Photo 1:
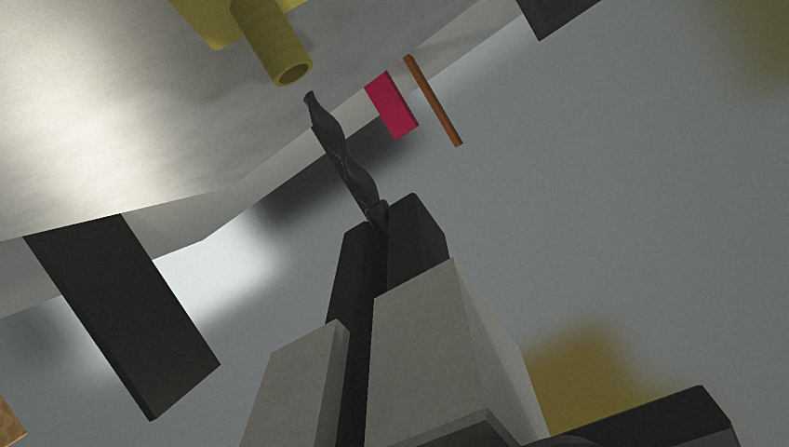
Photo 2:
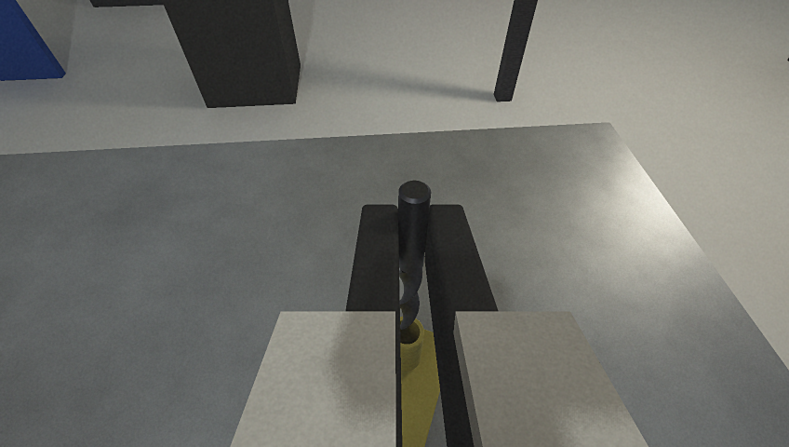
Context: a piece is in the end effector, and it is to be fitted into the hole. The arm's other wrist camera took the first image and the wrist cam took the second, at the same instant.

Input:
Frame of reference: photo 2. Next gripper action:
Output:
It's lined up and straight, so push it straight in.
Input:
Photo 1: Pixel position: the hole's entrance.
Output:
(294, 74)
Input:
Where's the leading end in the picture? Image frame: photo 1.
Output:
(308, 96)
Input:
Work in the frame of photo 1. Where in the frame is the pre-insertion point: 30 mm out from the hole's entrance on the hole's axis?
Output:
(336, 143)
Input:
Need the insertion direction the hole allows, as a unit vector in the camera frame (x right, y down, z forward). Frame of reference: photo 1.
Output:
[-0.52, -0.85, -0.07]
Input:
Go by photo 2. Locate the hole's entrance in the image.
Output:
(406, 331)
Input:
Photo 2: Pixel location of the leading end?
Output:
(407, 321)
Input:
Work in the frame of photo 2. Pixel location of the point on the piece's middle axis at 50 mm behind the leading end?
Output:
(410, 259)
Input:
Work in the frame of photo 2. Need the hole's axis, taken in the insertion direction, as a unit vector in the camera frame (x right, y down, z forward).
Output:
[0.00, 0.64, 0.77]
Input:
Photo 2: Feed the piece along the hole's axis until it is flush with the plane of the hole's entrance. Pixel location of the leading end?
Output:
(406, 330)
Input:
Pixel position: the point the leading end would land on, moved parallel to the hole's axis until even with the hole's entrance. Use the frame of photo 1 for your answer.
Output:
(294, 74)
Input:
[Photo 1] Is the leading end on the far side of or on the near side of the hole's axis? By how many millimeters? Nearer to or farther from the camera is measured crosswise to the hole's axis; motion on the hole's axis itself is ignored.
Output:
far side, 0.4 mm
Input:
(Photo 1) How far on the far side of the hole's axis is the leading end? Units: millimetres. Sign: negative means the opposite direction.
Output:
0.4
